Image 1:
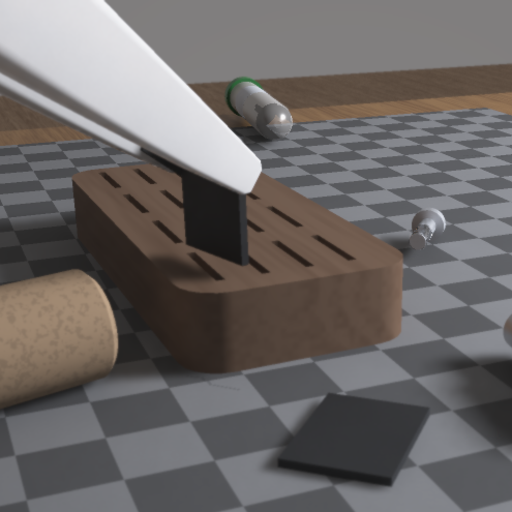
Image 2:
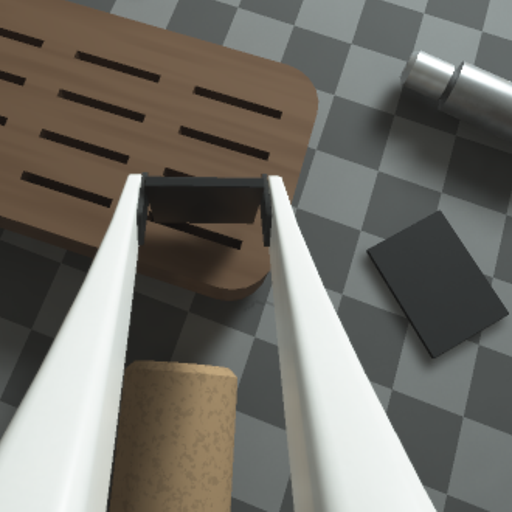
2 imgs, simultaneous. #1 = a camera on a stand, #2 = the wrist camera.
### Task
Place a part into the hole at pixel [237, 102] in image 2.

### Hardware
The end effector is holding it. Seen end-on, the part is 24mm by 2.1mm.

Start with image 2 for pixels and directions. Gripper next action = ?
Roll the part 17 deg clockwise, as seen from its top. Shift the part 6 mm right and 33 mm away from the camera. Then guide it straight in.
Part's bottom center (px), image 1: (216, 254)
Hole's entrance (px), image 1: (332, 247)
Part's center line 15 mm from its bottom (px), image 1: (213, 197)
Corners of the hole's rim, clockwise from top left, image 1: (310, 235), (317, 234), (356, 259), (348, 260)
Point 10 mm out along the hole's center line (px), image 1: (332, 211)
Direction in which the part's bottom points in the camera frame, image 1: [0.01, 0.93, 0.36]
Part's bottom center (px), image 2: (203, 219)
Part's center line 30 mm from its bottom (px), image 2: (204, 184)
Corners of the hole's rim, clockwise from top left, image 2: (195, 85), (282, 111), (280, 119), (192, 93)
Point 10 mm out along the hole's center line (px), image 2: (239, 86)
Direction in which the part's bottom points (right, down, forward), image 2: [-0.01, 0.35, 0.94]
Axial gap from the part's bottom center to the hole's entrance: 3 mm
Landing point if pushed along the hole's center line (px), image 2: (203, 222)
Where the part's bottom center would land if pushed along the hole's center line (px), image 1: (217, 266)
